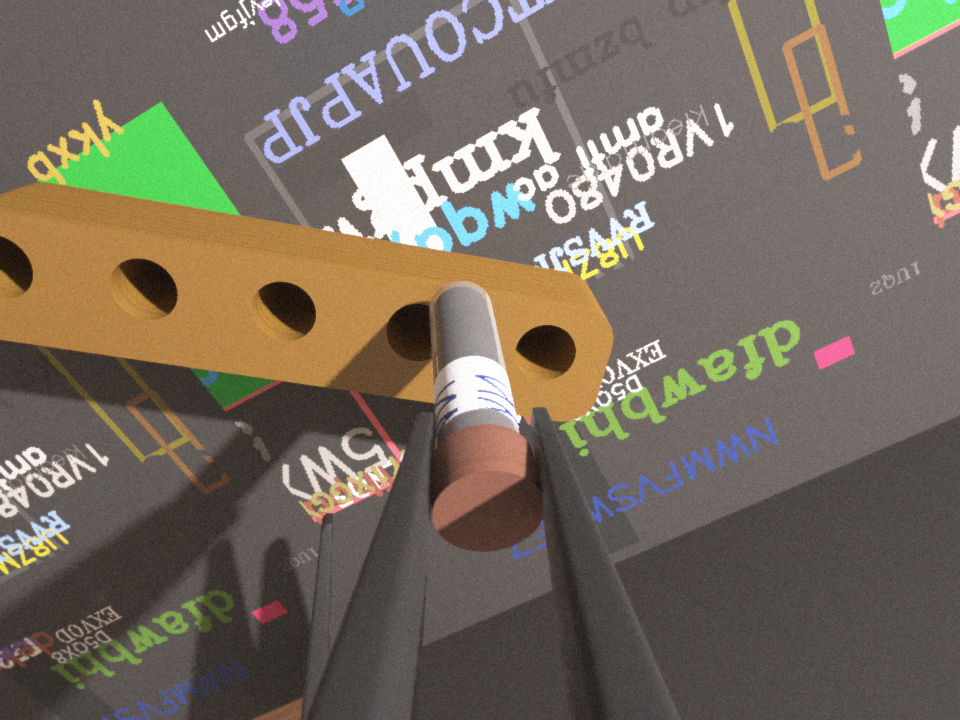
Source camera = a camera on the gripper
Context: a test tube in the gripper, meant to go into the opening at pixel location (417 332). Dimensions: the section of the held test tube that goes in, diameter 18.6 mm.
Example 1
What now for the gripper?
Swing the test tube's tail end 4° to the left and 8° nearer to the camera, pivoting on its leading end. Shift the test tube 13 mm to the left and 13 mm further from the camera. Then guide it straight in.
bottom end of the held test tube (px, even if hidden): (460, 307)
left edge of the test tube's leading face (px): (432, 306)
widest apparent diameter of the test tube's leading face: 56 px
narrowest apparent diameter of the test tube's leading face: 49 px
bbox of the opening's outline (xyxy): [386, 303, 448, 361]
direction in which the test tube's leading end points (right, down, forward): [-0.09, -0.55, 0.83]
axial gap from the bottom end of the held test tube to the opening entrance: 10 mm
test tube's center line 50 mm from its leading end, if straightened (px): (462, 383)
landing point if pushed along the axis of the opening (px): (459, 295)
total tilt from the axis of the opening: 9°
